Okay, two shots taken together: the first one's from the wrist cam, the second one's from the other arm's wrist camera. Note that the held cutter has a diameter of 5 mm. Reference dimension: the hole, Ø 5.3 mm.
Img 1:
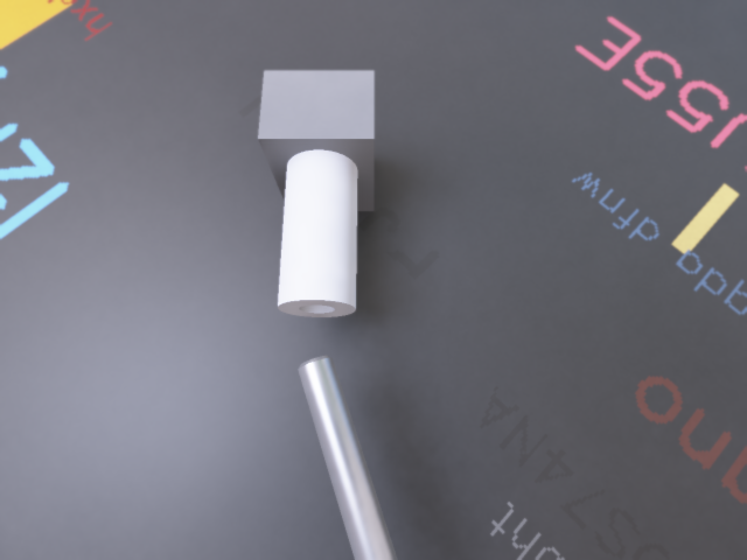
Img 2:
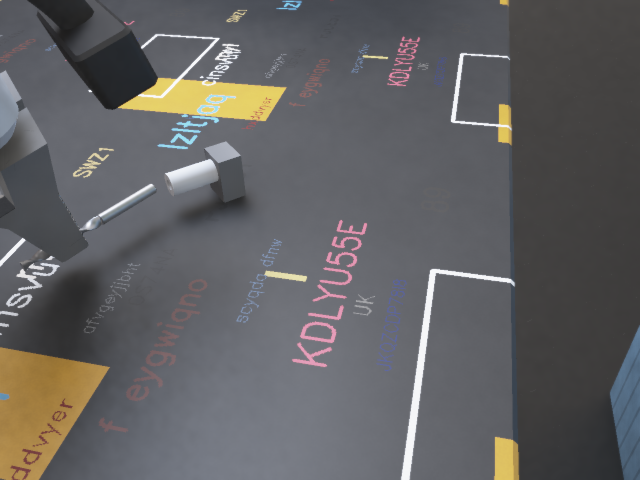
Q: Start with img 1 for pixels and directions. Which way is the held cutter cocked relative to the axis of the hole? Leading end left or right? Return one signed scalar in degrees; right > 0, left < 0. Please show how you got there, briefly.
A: Leading end at [314, 360]
20 mm back along its center line: [360, 509]
If it were straight, that would be at [307, 519]
The difference has a component of 52.4 px right
At about 7.87 px/mm, that's 52.4 / 7.87 = 6.7 mm
Its back end leans asin(6.7 / 20) = 20° that way, so its leading end points left
Final answer: -20

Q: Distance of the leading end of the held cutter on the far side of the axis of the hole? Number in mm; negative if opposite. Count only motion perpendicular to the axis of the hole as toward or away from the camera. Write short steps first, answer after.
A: Img 1: leading end at [314, 360], hole at [317, 309]
Img 2: leading end at [153, 187], hole at [169, 185]
Let g be the gap along the axis, d the offset away from img 1's camera, and s the offset to the right in img 1
s ≈ -0.1 mm
In img 1 it looks 7.2 mm out along the axis: 0.97 g + 0.23 d = 7.2
In img 2 it looks -1.0 mm across the axis (down is positive): 0.76 d + 0.65 s = -1.0
Solving: g = 7.7 mm, d = -1.2 mm
Final answer: -1.2
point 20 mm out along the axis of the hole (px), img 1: [311, 454]
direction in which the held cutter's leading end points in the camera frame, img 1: [-0.33, -0.91, 0.26]
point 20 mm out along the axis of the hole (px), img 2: [129, 198]
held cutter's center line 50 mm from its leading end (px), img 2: [63, 242]
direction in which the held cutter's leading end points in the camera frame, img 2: [0.62, -0.52, 0.59]
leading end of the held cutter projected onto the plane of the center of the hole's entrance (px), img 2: [168, 182]
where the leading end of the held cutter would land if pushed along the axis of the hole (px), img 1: [316, 307]

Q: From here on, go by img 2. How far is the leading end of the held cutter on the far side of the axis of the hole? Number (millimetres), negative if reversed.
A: -0.7

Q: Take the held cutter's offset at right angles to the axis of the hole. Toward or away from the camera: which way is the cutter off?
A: Toward the camera

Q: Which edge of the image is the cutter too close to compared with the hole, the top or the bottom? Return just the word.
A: top
